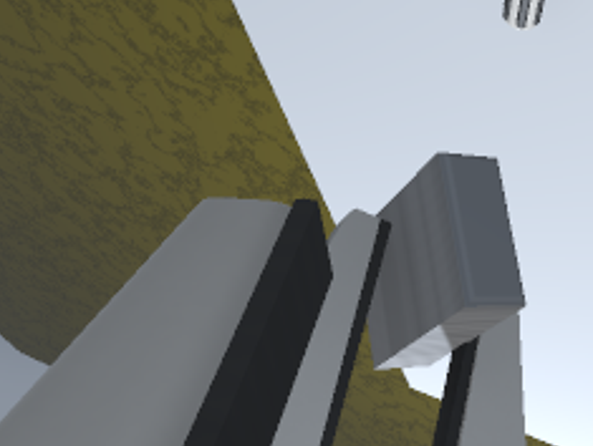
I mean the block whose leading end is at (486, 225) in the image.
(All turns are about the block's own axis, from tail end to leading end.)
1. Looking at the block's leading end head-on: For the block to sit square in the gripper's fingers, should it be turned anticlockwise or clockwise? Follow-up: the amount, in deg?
Clockwise, 23 degrees
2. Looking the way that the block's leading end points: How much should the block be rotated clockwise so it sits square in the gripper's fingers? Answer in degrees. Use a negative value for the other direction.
-23
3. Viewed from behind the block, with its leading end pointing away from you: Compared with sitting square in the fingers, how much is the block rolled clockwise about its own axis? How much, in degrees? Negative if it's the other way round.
+23
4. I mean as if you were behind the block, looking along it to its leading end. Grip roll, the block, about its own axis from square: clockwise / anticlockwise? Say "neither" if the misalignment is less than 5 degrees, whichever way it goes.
Clockwise
